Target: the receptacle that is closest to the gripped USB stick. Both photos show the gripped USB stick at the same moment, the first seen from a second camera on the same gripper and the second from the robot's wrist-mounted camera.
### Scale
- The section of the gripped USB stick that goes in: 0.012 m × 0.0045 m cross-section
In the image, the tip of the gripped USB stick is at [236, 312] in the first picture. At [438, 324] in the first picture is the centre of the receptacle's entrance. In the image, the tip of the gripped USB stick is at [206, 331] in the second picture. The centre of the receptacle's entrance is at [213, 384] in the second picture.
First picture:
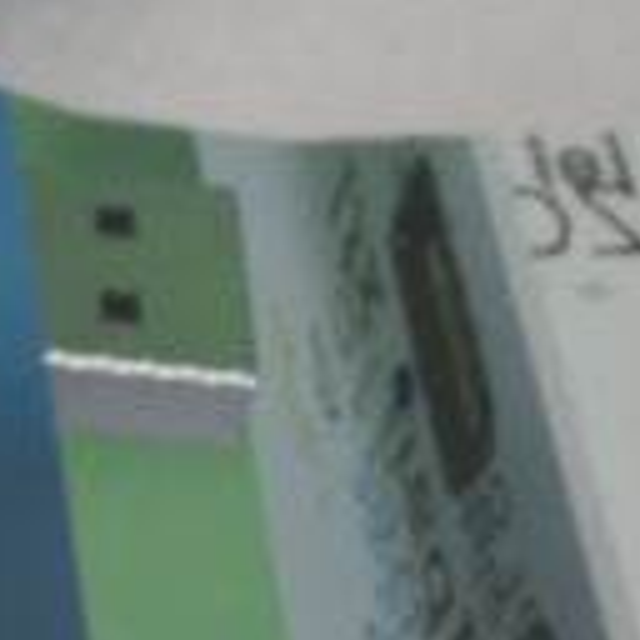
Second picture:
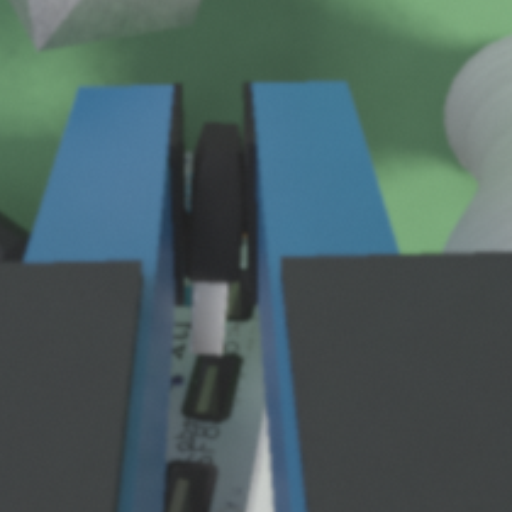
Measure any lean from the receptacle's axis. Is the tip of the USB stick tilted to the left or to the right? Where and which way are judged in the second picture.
The tip is tilted to the left.
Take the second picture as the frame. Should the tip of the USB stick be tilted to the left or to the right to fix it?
The tip should be tilted to the right.
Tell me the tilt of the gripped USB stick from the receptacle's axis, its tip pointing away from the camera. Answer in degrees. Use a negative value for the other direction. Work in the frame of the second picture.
-6
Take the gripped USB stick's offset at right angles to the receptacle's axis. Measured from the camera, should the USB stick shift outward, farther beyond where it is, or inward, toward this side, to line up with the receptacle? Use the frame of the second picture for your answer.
Inward
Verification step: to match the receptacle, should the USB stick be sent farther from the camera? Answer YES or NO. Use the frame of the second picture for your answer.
NO
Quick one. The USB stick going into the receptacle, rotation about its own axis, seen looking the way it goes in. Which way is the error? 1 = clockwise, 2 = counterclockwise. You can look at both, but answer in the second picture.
2
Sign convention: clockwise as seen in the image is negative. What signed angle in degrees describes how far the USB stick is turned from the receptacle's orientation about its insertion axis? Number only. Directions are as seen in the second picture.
10
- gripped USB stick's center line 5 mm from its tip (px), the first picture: [123, 300]
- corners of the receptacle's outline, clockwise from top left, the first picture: [423, 176], [487, 420], [454, 477], [396, 239]
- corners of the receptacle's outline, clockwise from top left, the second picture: [204, 355], [236, 358], [222, 416], [188, 413]
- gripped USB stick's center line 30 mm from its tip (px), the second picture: [221, 137]
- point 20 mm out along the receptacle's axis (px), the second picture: [209, 269]
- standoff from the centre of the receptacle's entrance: 8 mm
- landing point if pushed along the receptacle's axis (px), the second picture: [207, 376]
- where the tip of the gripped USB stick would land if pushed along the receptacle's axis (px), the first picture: [425, 307]
